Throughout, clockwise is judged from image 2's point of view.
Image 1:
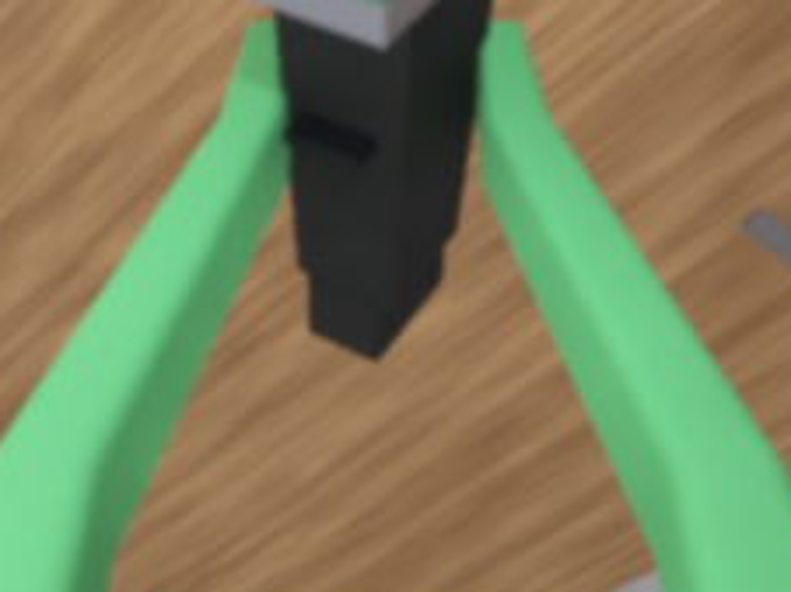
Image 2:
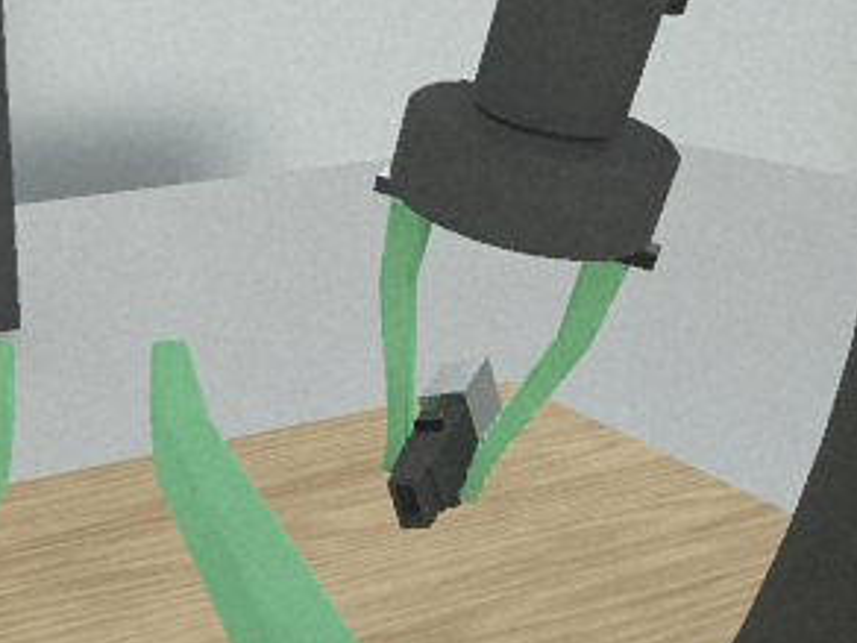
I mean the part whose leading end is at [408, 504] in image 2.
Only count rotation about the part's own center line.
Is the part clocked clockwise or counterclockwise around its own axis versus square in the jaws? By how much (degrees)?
counterclockwise, 30.3 degrees

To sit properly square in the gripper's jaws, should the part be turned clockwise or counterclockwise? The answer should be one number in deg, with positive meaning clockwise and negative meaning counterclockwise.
30.3
